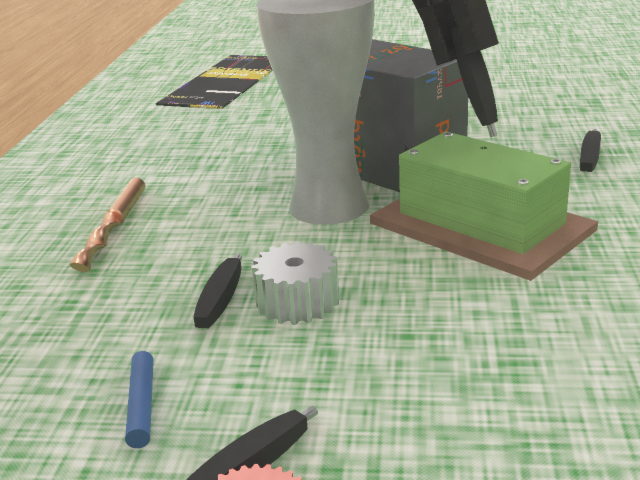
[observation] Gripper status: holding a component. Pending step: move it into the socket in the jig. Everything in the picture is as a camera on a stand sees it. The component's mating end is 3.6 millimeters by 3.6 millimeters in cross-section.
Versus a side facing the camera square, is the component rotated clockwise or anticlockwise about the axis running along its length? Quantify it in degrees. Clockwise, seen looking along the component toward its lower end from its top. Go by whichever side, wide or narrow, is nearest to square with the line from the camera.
Unclear from this view: somewhere between 21° anticlockwise and 88° anticlockwise. I'd look again from closer, or from another side.
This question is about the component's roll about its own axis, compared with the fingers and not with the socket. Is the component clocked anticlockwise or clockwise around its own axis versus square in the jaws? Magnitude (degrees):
Hard to tell from this view: probably between 28° clockwise and 39° anticlockwise. A closer look or another angle would help.
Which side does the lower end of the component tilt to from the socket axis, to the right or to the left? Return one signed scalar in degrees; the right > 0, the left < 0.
+19
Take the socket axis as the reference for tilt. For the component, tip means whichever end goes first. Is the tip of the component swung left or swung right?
It's swung right.
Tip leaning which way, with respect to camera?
Toward the camera.
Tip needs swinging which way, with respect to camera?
Away from the camera.
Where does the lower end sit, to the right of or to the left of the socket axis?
Right
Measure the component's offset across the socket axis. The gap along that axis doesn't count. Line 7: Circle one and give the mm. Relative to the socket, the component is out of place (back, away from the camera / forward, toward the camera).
Back, away from the camera, 7.6 mm
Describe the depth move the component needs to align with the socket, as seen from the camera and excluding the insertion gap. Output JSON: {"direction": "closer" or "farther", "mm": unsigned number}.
{"direction": "closer", "mm": 7.6}
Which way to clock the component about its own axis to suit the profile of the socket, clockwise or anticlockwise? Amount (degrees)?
Hard to tell from this view: probably between 18° clockwise and 49° anticlockwise. A closer look or another angle would help.
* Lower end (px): (494, 136)
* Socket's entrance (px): (483, 147)
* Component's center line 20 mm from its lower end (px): (482, 100)
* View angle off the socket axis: 68°
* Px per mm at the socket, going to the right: 1.9
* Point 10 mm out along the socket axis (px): (484, 129)
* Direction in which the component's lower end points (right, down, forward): [0.33, 0.93, 0.16]
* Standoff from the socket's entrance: 3.6 mm
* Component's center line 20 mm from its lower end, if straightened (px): (495, 100)
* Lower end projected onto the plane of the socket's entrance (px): (493, 142)
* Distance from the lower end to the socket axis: 9.3 mm
